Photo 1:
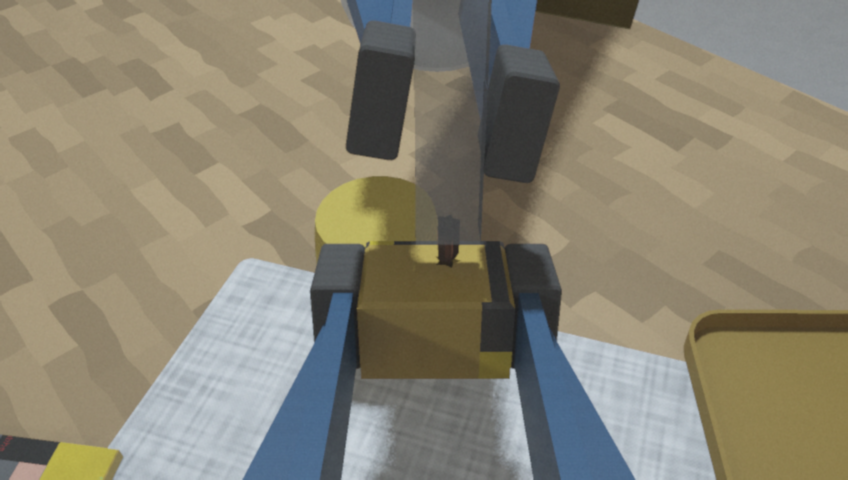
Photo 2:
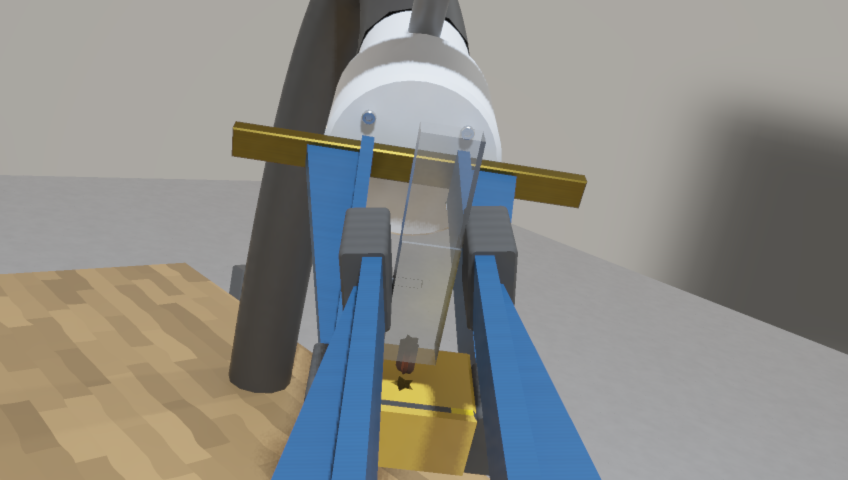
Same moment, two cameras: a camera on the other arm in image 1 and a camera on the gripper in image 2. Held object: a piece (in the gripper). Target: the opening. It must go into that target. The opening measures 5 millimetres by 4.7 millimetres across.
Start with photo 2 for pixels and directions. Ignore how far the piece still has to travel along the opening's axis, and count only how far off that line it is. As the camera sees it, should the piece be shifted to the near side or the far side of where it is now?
the near side

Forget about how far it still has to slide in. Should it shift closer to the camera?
Yes

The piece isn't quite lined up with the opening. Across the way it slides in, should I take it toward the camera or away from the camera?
toward
